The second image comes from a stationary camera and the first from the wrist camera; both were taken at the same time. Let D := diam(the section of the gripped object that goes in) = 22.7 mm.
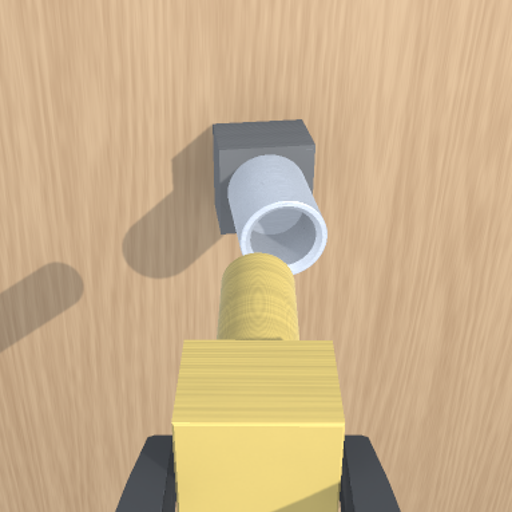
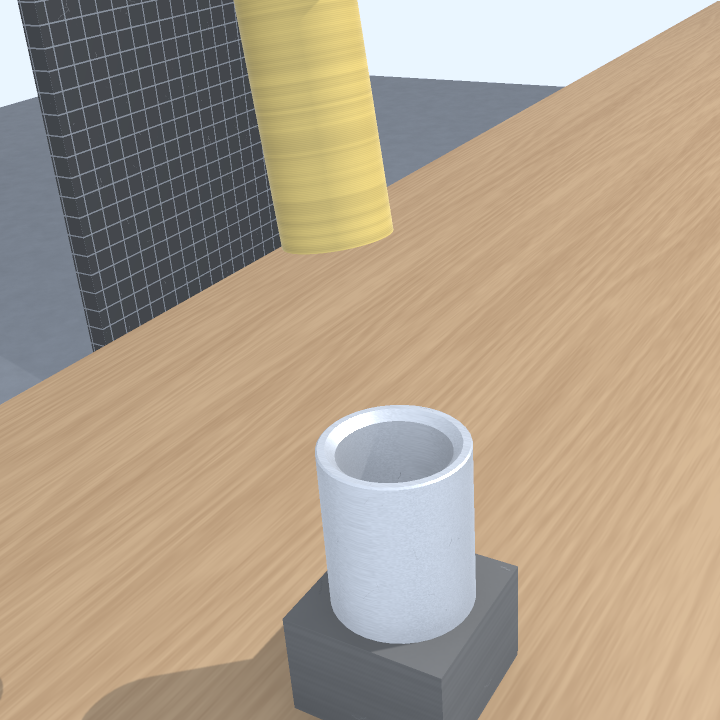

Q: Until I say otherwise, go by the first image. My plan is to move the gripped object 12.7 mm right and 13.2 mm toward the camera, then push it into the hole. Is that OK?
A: Not yet. That move goes the wrong way. Tilt the gripped object's rear end 7° right and 6° away from the camera, pivoting on its leading end. Move the gripped object 12.7 mm right and 13.2 mm away from the camera. Then push it straight in.
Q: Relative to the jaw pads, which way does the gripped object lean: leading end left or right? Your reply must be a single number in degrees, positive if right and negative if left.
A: 0
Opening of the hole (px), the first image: [284, 240]
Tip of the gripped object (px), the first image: [258, 284]
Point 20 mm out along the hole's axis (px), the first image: [294, 271]
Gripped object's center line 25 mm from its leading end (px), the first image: [258, 332]
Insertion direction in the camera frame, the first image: [-0.15, -0.52, 0.84]
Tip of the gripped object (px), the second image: [337, 238]
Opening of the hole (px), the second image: [393, 443]
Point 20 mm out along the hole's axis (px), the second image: [387, 356]
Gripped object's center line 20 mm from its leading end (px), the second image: [320, 138]
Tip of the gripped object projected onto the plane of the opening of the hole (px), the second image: [351, 406]
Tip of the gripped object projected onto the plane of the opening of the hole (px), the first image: [241, 221]
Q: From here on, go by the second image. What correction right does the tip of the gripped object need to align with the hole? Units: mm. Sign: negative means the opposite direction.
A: 8.2
